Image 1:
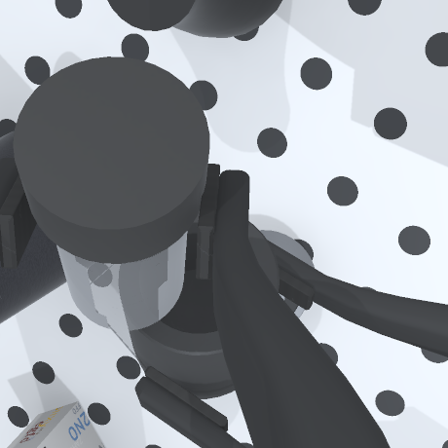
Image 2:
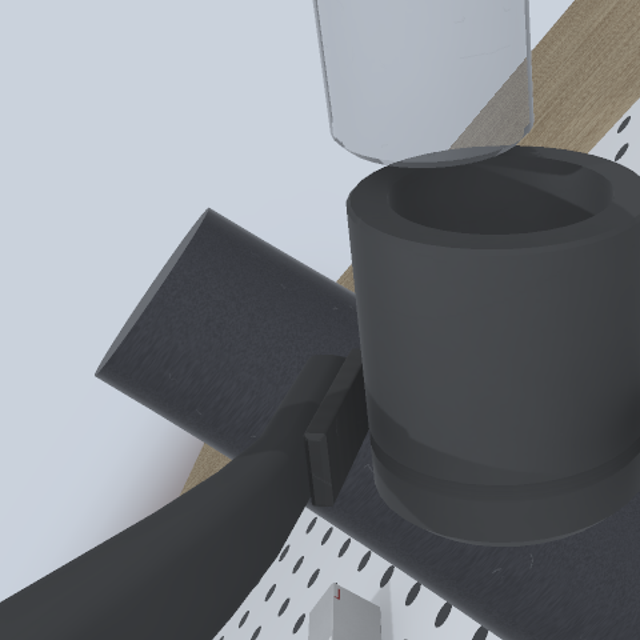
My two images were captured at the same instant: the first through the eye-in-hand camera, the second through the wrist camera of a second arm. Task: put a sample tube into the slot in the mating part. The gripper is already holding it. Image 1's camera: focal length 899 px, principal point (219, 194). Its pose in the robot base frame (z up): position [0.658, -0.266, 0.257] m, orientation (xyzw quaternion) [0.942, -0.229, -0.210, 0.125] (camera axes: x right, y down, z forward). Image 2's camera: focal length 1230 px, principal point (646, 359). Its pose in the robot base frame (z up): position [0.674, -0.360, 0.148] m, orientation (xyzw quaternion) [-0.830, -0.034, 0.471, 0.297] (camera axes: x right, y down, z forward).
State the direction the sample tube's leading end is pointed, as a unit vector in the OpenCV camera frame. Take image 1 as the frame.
[-0.06, 0.42, 0.91]
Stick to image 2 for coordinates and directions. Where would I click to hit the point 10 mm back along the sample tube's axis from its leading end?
(425, 32)
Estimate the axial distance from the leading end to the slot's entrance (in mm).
2.5
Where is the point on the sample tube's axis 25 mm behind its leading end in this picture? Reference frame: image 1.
(120, 220)
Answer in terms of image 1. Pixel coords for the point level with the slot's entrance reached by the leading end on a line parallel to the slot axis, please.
(127, 281)
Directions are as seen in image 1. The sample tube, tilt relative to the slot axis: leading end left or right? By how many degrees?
3° left
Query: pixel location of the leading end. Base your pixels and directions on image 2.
(433, 132)
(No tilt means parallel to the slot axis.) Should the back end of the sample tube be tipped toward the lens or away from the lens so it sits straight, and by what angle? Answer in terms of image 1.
Away from the lens, 3°
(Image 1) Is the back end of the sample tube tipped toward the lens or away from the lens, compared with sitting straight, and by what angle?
Toward the lens, 3°
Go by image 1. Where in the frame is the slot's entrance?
(198, 276)
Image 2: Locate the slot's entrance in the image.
(501, 192)
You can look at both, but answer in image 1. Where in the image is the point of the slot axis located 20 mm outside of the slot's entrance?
(197, 228)
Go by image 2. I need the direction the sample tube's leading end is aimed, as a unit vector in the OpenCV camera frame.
[-0.01, 0.85, 0.53]
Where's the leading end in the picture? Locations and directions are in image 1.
(126, 276)
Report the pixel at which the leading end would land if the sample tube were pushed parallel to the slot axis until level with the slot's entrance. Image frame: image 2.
(435, 156)
